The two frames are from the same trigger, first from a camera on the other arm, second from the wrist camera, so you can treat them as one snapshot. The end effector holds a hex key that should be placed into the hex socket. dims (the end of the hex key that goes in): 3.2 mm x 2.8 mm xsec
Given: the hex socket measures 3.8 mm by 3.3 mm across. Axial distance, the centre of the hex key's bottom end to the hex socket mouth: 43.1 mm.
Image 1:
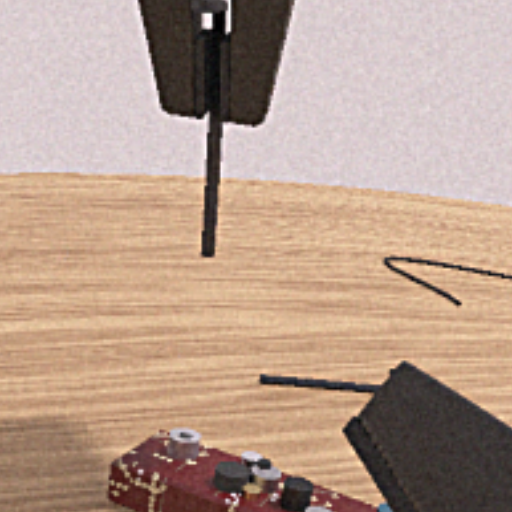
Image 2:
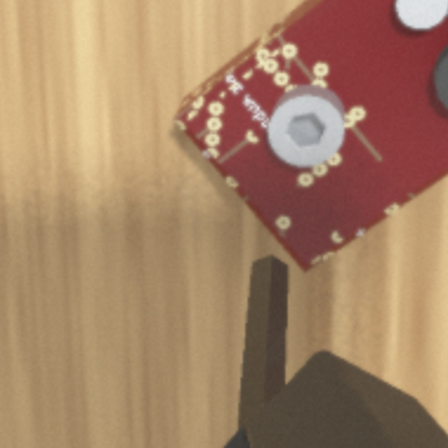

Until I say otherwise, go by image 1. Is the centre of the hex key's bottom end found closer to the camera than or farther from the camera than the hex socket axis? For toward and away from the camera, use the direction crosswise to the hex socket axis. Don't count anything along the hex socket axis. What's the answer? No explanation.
farther
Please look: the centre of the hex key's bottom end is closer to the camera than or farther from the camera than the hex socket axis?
farther
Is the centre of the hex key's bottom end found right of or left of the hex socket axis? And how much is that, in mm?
right, 0.4 mm
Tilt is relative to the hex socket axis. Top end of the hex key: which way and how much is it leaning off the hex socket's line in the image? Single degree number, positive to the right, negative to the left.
-2°
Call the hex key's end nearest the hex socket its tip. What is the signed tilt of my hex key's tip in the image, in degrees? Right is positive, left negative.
2°
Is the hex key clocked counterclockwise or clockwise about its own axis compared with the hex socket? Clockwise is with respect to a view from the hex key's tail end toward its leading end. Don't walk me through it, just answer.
counterclockwise
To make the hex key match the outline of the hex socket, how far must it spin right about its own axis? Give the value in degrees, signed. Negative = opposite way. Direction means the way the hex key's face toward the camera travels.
-14
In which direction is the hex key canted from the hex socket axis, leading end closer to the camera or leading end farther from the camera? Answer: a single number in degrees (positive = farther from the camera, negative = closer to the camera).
4
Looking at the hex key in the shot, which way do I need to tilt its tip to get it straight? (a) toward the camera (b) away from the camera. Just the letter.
a
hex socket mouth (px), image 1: (185, 435)
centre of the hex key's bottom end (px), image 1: (207, 256)
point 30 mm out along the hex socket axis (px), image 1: (199, 313)
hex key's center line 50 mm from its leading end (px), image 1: (219, 25)
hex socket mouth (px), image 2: (306, 131)
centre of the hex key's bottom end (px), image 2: (269, 272)
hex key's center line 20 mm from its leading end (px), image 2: (261, 397)
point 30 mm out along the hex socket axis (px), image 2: (287, 226)
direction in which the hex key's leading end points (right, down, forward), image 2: [0.25, -0.46, 0.86]
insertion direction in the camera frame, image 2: [0.30, -0.40, 0.87]
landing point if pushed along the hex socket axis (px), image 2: (299, 124)
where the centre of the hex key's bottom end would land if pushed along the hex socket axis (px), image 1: (187, 433)
